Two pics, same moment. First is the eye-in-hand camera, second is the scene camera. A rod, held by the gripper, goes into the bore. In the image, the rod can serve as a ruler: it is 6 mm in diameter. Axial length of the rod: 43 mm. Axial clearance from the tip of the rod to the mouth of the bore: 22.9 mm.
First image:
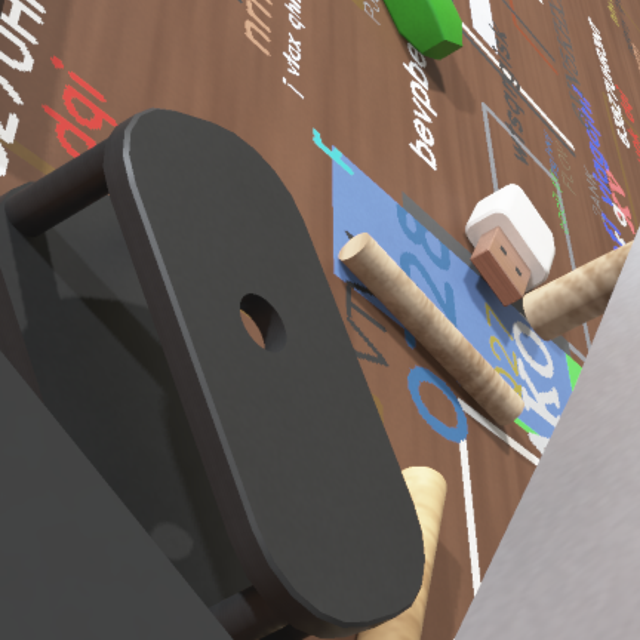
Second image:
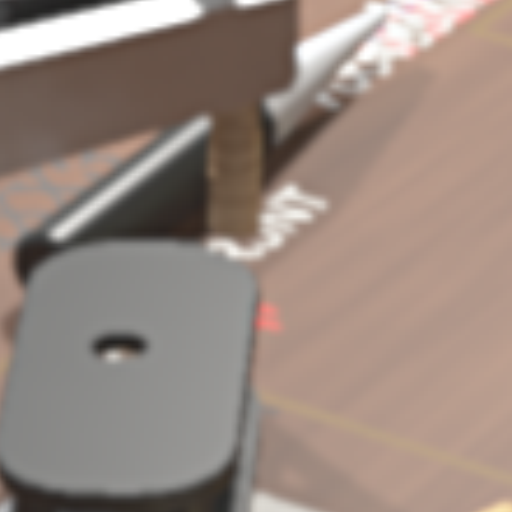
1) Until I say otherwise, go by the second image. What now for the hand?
Shift the rod 0.0147 m left and 0.0113 m away from the camera. Then slide it straight in.
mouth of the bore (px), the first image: (263, 322)
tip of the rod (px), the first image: (537, 317)
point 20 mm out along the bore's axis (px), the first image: (416, 236)
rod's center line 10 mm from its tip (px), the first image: (612, 280)
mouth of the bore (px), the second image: (119, 346)
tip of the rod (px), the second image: (237, 226)
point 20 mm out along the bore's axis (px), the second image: (114, 204)
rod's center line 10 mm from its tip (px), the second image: (235, 154)
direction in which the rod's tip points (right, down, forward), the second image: [-0.02, 0.85, 0.53]
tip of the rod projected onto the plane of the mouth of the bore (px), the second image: (240, 390)
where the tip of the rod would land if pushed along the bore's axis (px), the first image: (374, 405)

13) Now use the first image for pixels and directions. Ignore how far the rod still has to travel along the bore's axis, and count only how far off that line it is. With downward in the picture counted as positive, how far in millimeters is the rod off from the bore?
+14.2 mm

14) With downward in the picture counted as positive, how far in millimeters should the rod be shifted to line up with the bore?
-14.2 mm
